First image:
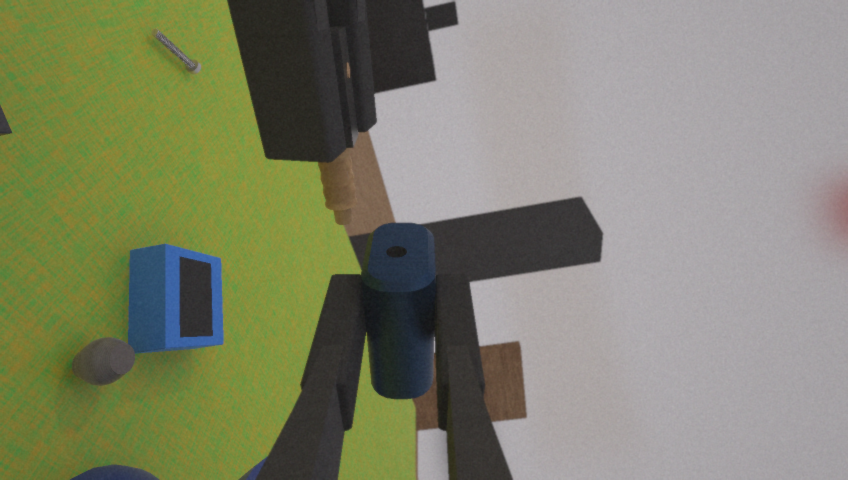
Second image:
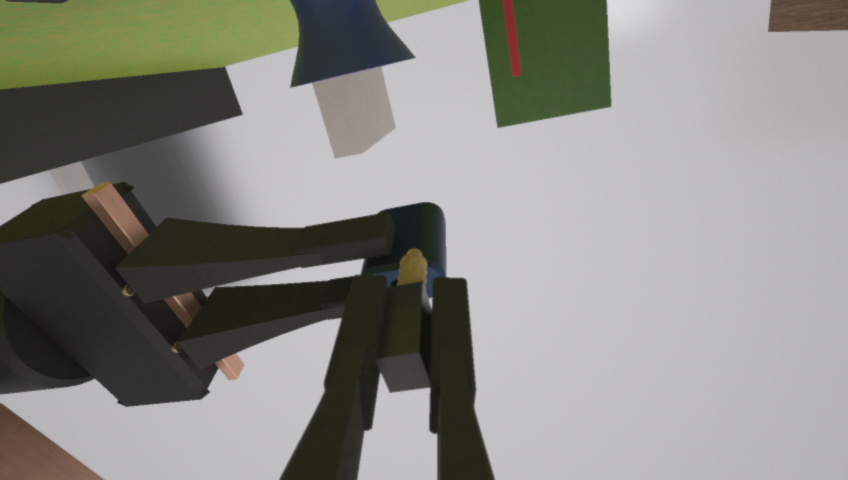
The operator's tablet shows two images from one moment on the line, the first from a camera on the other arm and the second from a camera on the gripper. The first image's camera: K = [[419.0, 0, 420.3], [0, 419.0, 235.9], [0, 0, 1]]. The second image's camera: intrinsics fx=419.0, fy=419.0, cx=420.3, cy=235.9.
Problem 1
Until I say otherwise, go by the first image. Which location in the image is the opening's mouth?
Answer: x=396, y=251
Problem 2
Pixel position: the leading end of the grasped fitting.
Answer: x=344, y=221
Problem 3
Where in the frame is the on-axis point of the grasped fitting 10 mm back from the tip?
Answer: x=339, y=188
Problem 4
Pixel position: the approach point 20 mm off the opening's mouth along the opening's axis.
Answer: x=394, y=182
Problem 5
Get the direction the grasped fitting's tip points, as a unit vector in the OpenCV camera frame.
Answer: [0.04, 0.86, 0.52]
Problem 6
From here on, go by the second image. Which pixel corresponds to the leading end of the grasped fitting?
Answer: x=414, y=254
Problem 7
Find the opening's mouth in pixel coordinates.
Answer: x=397, y=285
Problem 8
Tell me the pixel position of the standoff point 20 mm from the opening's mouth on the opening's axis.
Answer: x=392, y=326
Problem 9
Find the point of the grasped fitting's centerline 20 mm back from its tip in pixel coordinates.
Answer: x=410, y=293
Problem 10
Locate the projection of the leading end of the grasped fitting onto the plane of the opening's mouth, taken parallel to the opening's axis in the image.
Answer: x=415, y=247
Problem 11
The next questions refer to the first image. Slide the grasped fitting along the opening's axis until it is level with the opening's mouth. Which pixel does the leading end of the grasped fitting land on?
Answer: x=345, y=231
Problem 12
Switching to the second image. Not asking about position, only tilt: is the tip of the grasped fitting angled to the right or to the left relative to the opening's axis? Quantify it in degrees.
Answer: 0°
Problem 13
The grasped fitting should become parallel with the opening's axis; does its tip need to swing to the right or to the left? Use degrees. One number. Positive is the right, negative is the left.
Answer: 0
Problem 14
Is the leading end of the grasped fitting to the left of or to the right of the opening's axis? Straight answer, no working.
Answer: Right
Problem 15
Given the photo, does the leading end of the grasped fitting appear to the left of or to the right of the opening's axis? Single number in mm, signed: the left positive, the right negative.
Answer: -5
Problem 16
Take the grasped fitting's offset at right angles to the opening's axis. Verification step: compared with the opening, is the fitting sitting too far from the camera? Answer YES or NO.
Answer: NO
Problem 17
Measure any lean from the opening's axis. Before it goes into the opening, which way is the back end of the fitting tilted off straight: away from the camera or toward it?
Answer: The back end is tilted 2° toward the camera.
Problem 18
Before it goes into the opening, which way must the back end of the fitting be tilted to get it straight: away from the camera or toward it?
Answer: The back end must be tilted 2° away from the camera.
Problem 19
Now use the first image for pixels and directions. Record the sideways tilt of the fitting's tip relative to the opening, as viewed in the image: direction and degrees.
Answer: Right, 2°
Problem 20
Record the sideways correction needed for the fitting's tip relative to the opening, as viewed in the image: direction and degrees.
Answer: Left, 2°
